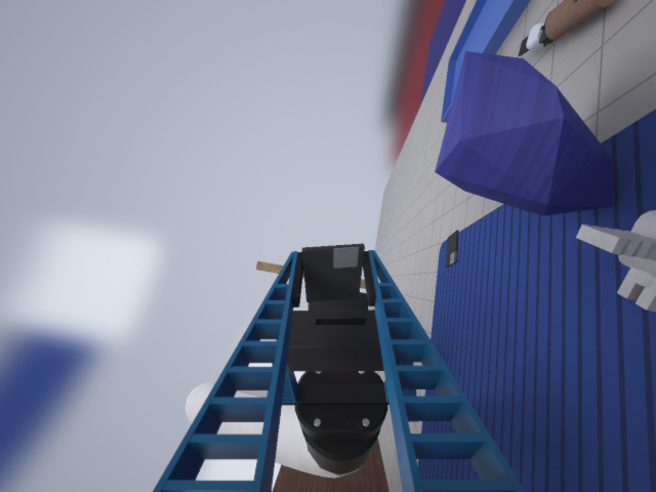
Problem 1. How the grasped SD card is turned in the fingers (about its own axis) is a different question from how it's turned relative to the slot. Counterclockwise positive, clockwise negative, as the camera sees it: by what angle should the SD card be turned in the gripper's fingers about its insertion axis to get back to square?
-5.7°
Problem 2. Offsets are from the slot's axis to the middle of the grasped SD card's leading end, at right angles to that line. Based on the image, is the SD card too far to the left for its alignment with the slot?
Yes
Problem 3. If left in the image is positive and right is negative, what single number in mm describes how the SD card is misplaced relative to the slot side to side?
+4.1 mm
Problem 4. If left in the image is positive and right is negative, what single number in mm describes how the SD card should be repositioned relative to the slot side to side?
-4.1 mm
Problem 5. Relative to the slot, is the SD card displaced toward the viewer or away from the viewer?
Away from the viewer
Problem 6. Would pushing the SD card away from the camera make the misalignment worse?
Yes
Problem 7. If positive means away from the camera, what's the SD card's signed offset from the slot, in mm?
+1.9 mm
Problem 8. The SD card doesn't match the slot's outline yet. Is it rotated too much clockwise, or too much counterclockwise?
It's rotated too much counterclockwise.
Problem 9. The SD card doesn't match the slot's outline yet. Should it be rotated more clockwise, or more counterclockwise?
It should be rotated more clockwise.
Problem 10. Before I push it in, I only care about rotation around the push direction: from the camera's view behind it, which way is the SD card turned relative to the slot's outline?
Counterclockwise
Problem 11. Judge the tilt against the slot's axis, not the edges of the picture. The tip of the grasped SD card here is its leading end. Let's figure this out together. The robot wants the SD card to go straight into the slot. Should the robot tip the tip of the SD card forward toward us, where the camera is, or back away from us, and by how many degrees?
Back away from us, 2.7 degrees.
